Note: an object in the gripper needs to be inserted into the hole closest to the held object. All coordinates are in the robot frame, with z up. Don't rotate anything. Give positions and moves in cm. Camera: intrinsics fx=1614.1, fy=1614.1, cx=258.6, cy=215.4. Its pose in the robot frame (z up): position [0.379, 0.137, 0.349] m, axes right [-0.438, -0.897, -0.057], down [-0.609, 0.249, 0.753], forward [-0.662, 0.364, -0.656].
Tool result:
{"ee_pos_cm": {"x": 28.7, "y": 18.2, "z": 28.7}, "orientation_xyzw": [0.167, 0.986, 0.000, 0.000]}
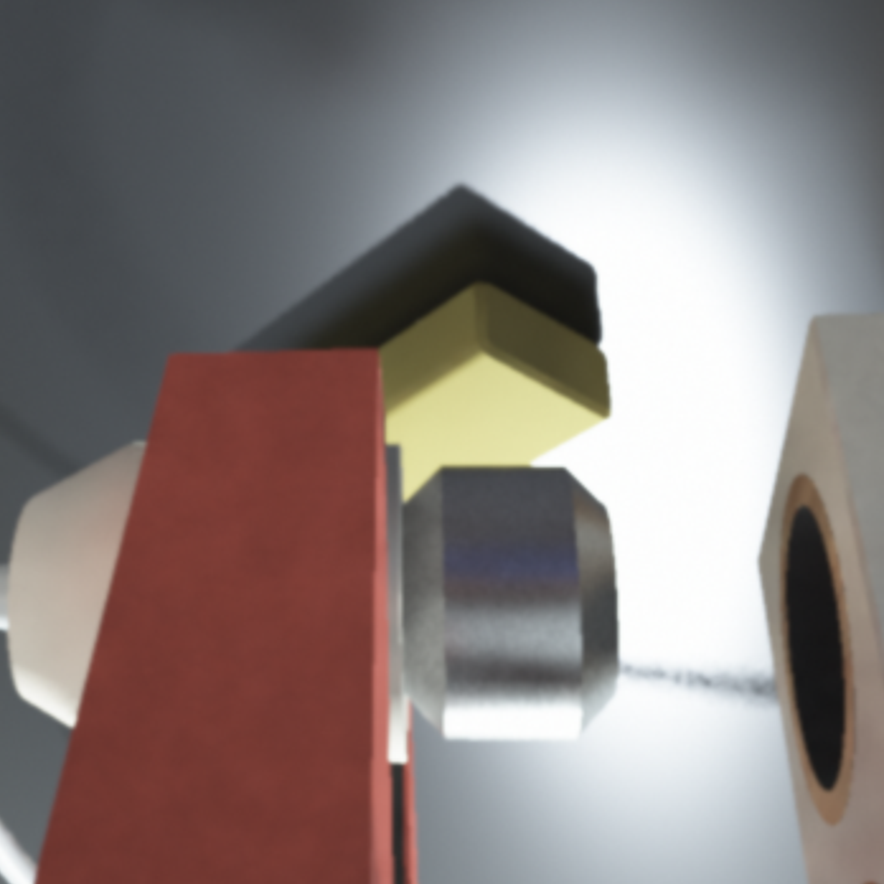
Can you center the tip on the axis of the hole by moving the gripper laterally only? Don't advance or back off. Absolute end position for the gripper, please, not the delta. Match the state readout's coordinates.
{"x": 28.5, "y": 18.3, "z": 28.9}

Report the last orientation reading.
[0.167, 0.986, 0.000, 0.000]
